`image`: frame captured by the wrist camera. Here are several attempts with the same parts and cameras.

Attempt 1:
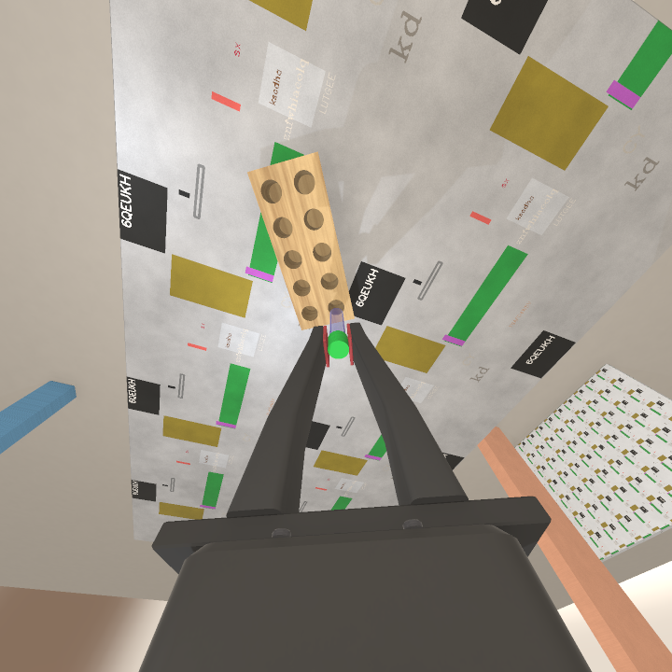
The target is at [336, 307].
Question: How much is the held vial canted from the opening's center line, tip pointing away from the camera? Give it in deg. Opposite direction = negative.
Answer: 0
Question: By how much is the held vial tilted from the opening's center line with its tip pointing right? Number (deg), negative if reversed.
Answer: 0

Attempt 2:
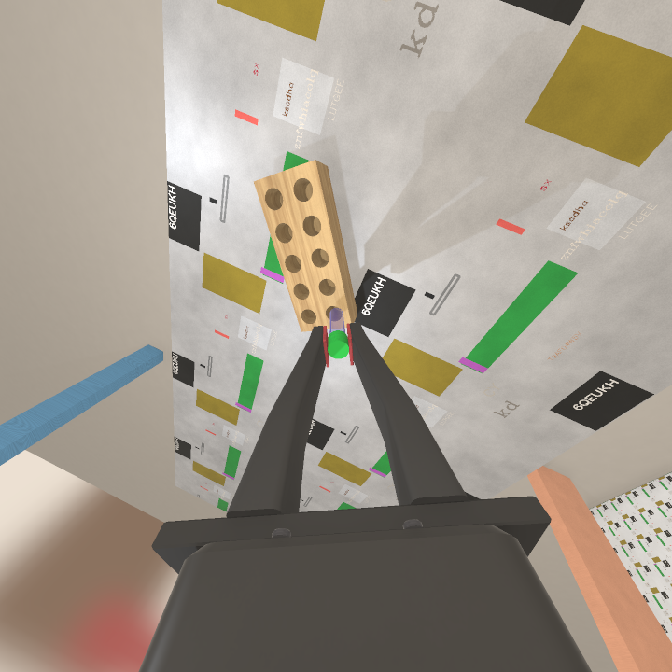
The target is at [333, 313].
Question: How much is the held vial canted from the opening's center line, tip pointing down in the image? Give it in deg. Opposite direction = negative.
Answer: 0
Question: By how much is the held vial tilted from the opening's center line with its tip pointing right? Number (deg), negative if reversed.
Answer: -15

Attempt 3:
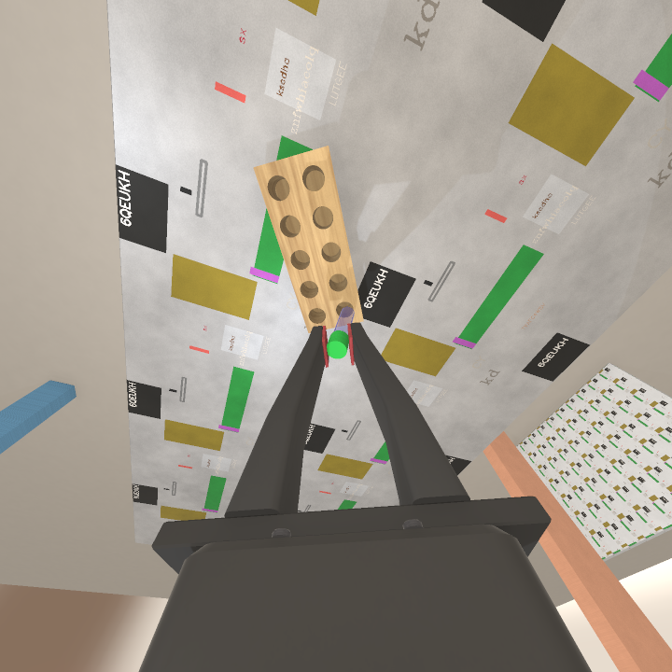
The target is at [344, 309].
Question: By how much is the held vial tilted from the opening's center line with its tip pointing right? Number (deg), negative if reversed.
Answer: 11

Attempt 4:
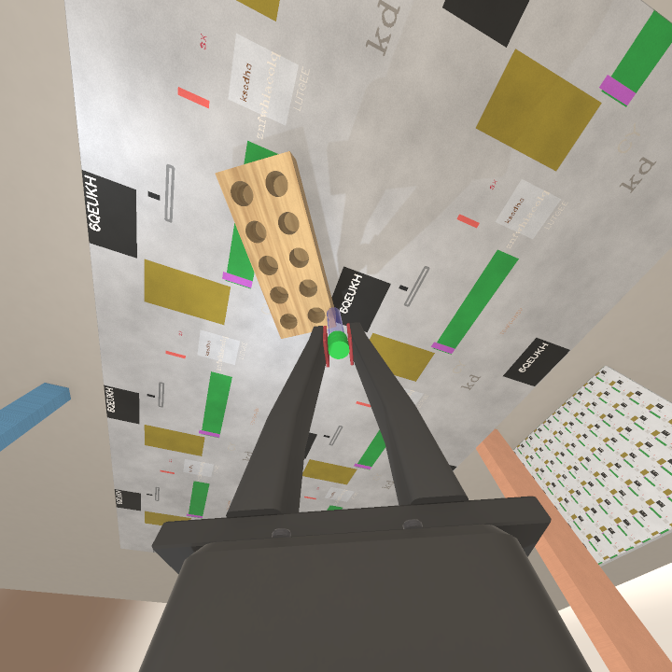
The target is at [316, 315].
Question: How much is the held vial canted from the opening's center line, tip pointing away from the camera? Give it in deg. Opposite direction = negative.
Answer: -1
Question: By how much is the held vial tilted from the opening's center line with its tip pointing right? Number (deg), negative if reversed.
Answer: -3

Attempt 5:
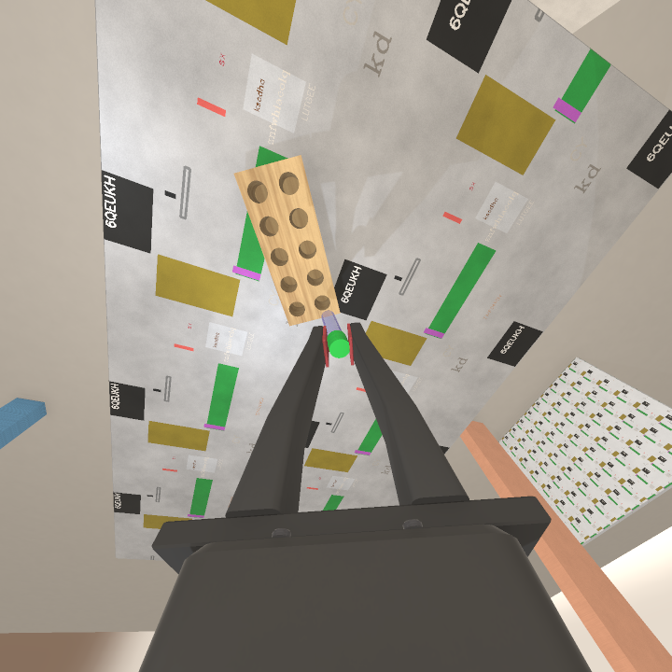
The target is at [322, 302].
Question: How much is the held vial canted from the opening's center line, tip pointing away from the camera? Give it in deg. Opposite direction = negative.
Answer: 1
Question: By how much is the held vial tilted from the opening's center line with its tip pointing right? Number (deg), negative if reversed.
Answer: -5

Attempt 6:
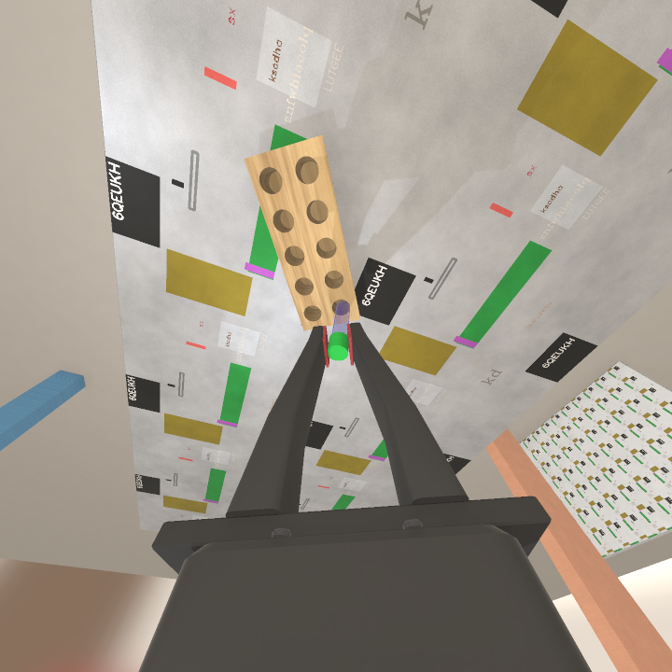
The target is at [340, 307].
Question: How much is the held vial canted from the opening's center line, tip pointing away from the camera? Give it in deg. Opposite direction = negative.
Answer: -8
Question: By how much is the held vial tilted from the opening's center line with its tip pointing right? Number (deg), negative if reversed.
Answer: 6

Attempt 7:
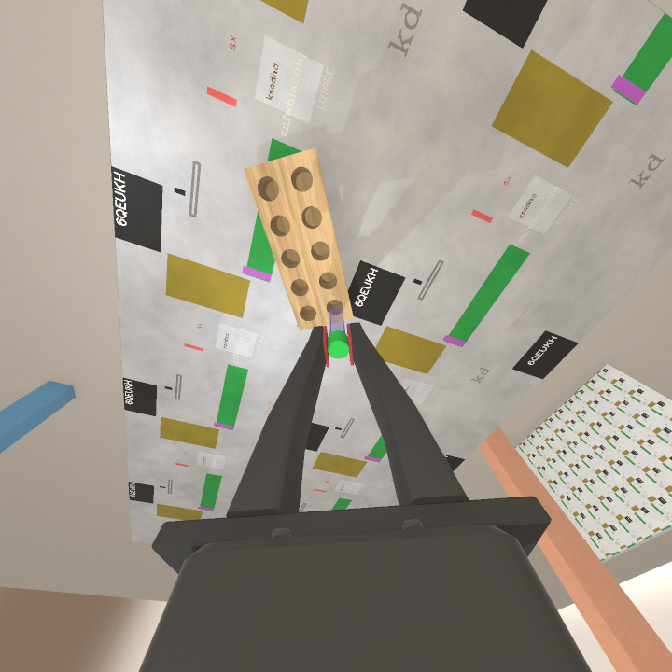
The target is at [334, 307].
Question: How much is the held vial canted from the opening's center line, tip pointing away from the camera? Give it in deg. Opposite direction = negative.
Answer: 0
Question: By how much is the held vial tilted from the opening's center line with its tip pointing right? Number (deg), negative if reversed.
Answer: 0
